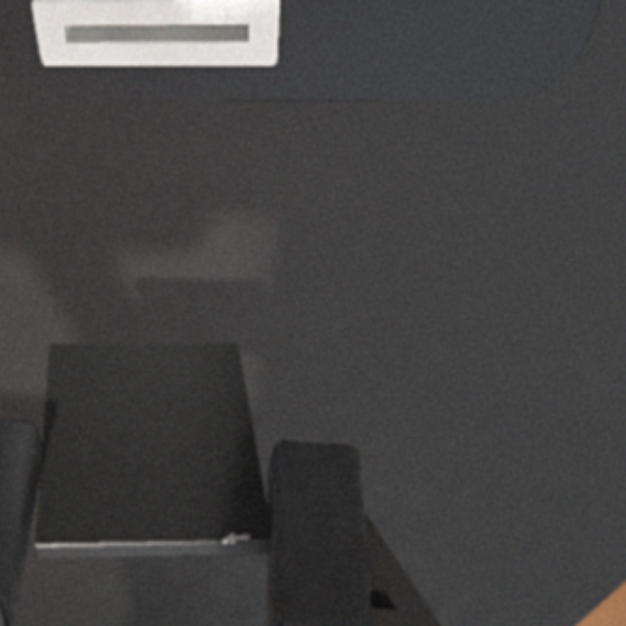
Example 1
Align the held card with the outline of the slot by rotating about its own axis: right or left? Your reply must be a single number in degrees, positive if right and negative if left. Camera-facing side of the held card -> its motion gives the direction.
-5
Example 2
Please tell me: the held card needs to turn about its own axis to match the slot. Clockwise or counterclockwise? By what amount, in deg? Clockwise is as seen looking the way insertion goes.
counterclockwise, 5 deg
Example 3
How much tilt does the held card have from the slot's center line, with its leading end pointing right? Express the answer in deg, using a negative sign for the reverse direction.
-5
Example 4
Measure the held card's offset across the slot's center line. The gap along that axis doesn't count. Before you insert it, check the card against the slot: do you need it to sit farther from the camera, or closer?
Closer
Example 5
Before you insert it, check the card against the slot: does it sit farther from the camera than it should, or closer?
Farther
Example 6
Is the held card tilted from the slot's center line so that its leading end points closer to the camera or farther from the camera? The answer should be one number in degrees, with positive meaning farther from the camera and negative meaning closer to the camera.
14
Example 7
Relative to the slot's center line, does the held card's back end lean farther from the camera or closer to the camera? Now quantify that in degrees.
closer, 14 deg
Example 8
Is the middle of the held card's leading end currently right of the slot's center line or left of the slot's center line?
right
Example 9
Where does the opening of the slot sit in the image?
[155, 35]
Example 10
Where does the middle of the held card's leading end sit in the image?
[144, 349]
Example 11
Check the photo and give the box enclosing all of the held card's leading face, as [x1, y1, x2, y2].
[49, 342, 238, 355]
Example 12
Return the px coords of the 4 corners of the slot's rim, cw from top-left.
[62, 26], [249, 25], [248, 43], [65, 44]
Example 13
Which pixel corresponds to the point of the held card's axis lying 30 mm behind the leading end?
[153, 534]
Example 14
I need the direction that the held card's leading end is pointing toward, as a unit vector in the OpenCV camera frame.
[-0.06, -0.60, 0.80]
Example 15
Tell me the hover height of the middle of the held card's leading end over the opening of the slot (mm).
34 mm
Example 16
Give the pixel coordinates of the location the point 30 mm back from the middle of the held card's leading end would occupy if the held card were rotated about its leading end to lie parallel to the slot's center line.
[121, 570]
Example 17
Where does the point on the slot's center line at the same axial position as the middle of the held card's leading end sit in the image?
[131, 217]
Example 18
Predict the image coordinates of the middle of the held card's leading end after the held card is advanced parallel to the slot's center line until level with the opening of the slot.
[163, 169]
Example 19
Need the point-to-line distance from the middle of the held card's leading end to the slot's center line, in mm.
24 mm
